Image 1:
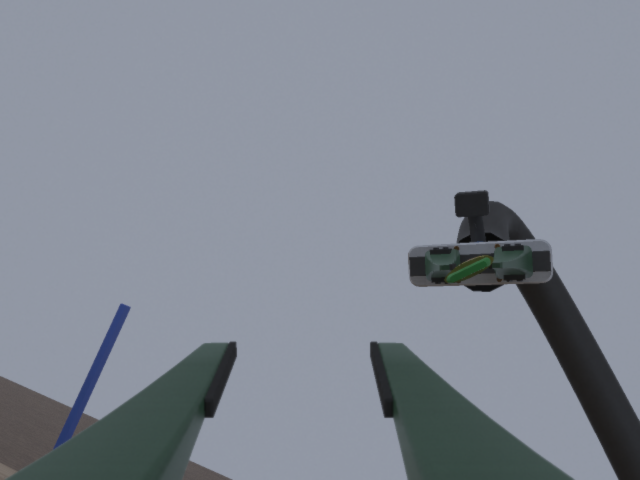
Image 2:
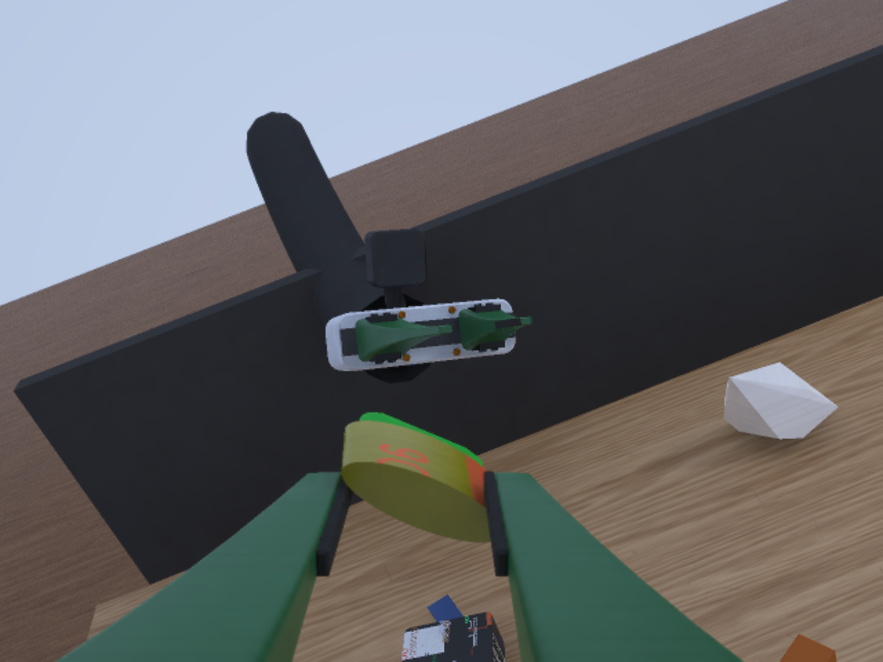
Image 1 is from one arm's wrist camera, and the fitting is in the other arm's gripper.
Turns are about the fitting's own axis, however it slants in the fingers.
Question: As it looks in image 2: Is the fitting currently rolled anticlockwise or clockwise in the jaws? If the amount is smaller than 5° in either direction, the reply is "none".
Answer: Clockwise
